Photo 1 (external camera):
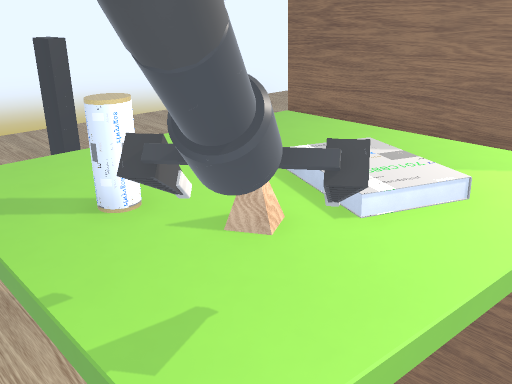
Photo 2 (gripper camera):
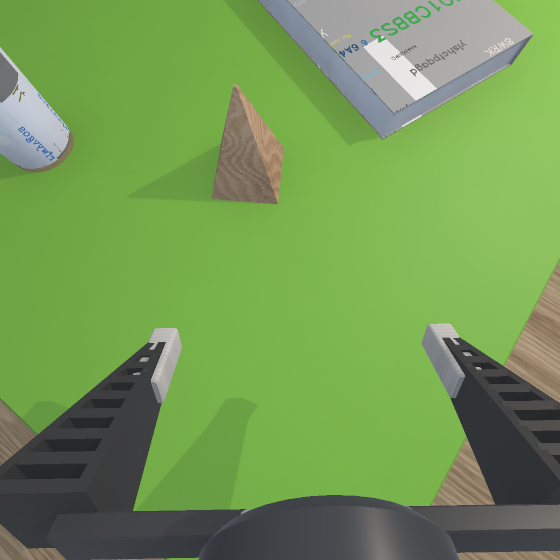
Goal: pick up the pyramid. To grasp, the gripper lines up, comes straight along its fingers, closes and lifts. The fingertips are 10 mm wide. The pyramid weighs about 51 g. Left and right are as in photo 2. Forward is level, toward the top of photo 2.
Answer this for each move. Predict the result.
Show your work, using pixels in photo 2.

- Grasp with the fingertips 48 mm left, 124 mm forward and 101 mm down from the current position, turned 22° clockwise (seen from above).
Open fingertips: (178, 184) and (294, 225)
Their height above the table: -13 mm
Way in: a finger hits the table at (295, 248).
Answer: A finger hits the table on the way in.
